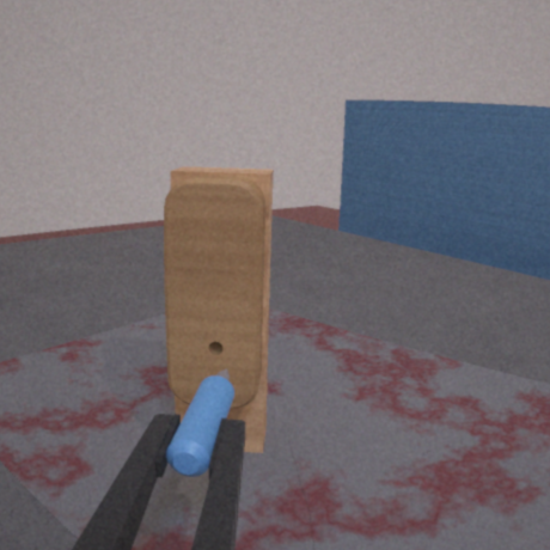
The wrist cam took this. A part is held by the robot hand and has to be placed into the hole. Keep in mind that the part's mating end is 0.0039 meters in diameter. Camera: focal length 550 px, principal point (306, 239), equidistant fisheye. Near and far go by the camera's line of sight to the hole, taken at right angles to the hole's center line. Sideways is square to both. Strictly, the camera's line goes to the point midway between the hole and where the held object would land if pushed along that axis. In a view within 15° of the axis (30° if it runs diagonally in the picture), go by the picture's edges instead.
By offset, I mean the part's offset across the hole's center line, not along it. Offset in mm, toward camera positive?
-2.2 mm
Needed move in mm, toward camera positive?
2.2 mm
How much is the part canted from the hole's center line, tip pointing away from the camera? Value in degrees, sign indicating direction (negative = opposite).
1
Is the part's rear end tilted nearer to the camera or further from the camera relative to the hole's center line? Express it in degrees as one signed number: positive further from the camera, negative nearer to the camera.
-1
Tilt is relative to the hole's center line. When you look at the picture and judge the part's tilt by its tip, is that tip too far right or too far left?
The tip is too far right.
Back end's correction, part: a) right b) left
a
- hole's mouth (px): (215, 348)
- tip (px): (226, 369)
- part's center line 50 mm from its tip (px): (188, 457)
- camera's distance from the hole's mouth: 17.3 cm
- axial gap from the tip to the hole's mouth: 7.2 mm
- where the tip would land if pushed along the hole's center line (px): (229, 359)
